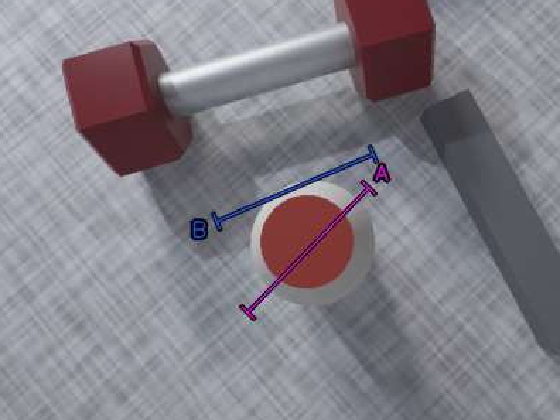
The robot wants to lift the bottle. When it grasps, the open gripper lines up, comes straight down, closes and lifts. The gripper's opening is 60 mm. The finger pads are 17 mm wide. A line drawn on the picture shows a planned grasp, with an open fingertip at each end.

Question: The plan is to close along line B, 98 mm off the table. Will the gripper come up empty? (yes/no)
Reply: yes
